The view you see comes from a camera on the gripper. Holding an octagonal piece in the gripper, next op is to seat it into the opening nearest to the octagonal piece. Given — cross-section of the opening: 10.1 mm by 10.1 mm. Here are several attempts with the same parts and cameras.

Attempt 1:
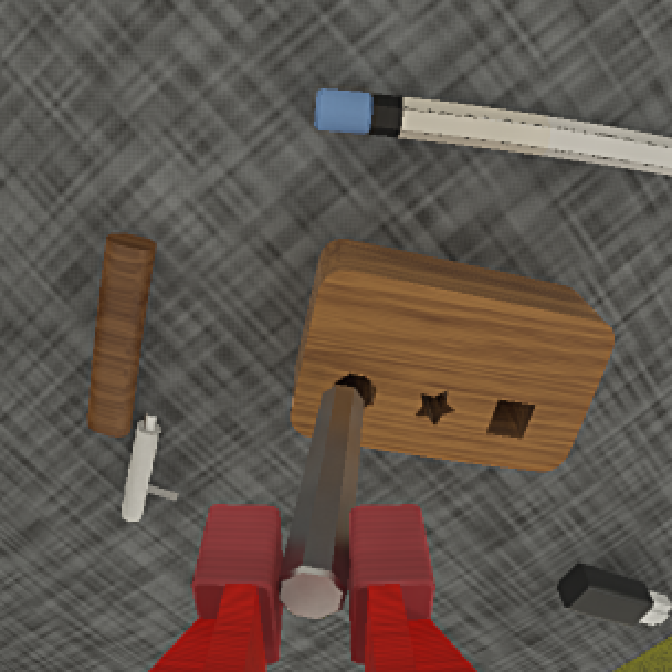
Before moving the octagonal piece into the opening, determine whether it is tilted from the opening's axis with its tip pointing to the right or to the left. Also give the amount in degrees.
4 degrees right
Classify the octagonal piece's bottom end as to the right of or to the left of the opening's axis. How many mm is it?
3 mm left
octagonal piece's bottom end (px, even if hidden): (341, 403)
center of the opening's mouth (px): (353, 393)
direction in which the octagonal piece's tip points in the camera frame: [0.08, -0.21, 0.97]
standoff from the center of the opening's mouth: 6 mm

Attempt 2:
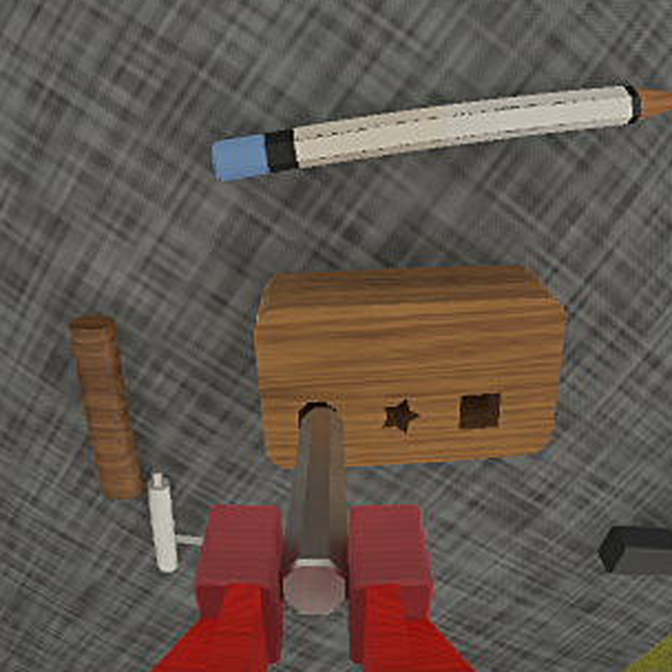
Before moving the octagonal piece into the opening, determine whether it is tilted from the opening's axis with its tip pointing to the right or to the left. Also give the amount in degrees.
1 degree right
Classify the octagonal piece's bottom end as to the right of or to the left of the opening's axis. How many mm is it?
1 mm right
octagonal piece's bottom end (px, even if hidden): (322, 426)
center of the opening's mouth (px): (317, 420)
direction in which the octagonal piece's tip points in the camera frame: [0.01, -0.11, 0.99]
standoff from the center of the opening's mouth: 9 mm

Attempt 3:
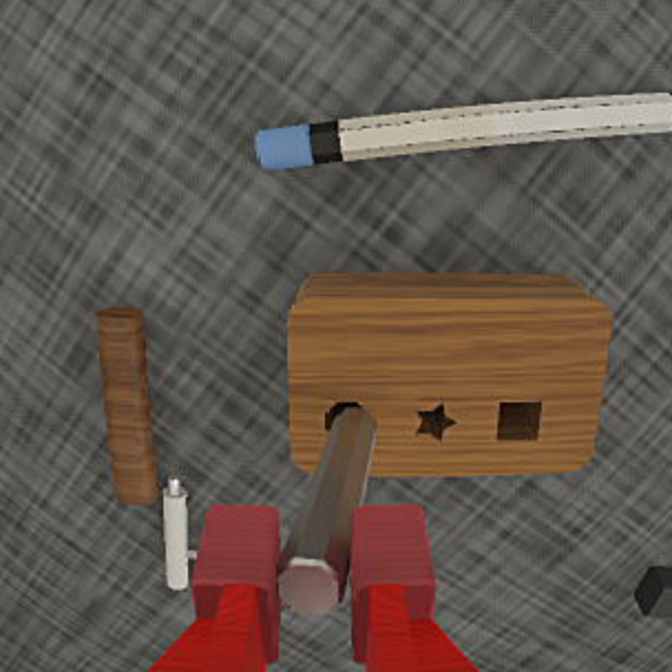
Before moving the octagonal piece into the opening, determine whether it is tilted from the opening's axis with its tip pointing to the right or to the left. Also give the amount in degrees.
4 degrees right
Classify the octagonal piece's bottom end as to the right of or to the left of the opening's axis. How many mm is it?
2 mm right
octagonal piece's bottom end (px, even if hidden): (355, 426)
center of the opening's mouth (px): (347, 422)
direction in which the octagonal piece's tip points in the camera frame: [0.14, -0.11, 0.98]
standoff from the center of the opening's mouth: 2 mm
